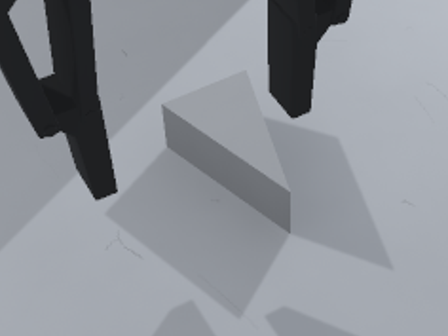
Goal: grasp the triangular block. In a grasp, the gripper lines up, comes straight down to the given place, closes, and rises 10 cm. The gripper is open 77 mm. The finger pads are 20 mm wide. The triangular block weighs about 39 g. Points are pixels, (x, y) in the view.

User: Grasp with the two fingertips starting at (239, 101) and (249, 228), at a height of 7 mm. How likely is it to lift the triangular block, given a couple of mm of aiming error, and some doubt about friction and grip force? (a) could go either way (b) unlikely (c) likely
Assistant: a
